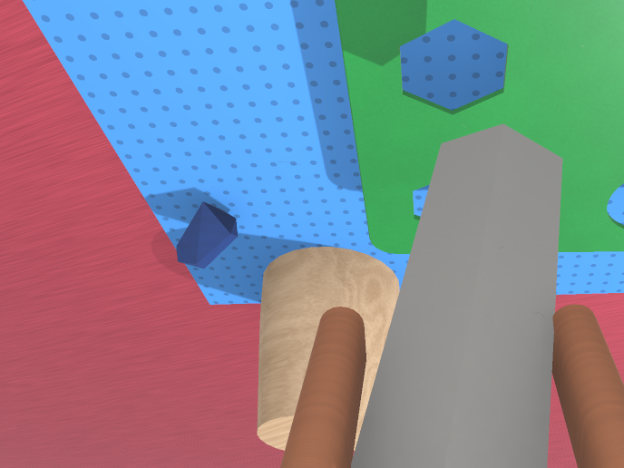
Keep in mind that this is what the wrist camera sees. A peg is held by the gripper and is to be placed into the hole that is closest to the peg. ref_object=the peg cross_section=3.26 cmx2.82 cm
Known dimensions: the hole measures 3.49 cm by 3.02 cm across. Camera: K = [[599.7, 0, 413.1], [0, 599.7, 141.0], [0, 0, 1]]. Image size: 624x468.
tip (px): (498, 175)
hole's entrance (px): (453, 70)
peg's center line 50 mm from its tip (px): (467, 366)
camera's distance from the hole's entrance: 17.4 cm
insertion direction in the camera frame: [0.01, -0.71, 0.70]
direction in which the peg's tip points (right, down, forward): [0.22, -0.65, 0.73]
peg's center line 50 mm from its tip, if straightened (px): (523, 381)
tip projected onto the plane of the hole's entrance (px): (486, 71)

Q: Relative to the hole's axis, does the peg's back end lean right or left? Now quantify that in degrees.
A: left, 11 degrees

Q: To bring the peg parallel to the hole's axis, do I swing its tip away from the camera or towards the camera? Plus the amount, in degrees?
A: towards, 5 degrees

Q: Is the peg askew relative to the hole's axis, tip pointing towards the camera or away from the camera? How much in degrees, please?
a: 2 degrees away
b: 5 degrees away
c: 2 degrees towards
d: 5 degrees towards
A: b

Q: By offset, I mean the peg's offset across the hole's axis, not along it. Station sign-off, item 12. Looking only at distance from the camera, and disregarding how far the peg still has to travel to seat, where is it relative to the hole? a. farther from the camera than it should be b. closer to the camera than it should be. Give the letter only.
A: a
